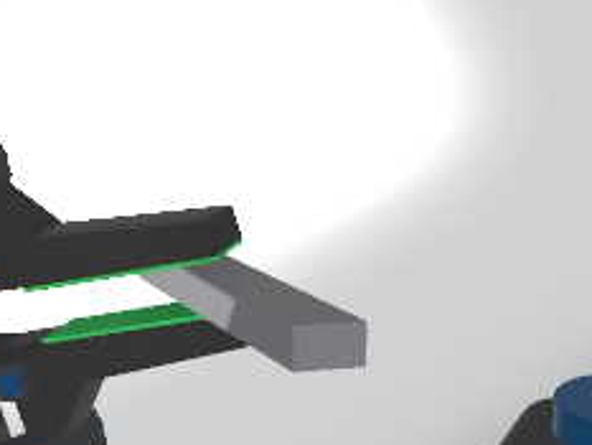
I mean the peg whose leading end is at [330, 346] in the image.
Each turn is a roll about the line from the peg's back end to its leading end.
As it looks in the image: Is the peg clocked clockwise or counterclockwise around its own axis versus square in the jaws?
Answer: Clockwise

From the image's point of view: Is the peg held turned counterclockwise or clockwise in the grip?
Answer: Clockwise

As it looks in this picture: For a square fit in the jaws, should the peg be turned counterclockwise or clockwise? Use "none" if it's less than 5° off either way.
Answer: Counterclockwise

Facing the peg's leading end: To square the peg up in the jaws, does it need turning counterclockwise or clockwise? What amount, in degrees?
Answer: 19° counterclockwise
